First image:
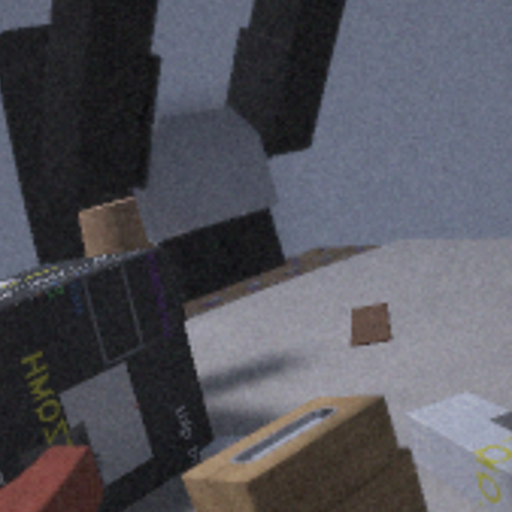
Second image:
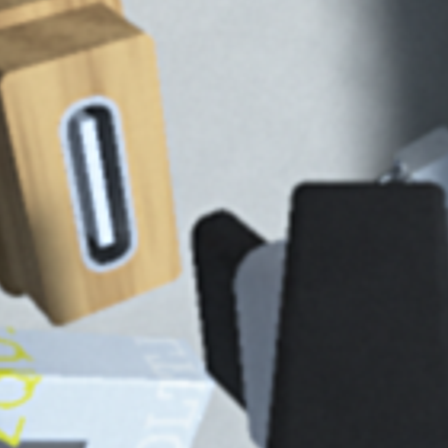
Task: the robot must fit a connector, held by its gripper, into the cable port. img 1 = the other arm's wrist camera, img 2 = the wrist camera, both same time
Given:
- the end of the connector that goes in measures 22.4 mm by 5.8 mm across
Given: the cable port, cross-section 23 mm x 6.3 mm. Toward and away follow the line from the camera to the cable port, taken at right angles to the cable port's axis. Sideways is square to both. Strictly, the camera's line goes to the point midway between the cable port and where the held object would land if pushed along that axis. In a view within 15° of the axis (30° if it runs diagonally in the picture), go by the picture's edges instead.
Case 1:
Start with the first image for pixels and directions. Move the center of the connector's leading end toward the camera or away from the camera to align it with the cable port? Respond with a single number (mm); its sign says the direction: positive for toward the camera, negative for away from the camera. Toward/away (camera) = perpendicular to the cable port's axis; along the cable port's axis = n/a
-0.1
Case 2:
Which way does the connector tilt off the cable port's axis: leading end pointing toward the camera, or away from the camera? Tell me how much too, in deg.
away, 0.3 degrees
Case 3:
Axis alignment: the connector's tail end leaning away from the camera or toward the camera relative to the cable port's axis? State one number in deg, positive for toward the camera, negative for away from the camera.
0.3
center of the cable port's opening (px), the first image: [285, 434]
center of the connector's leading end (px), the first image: [236, 282]
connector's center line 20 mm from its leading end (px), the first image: [202, 172]
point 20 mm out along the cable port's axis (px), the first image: [251, 329]
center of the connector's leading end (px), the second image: [218, 296]
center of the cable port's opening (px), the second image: [100, 187]
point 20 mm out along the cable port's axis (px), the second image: [180, 260]
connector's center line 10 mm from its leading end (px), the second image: [268, 341]
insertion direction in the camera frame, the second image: [-0.60, -0.51, 0.61]
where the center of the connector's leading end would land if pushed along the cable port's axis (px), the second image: [99, 187]
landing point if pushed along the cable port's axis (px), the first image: [285, 434]
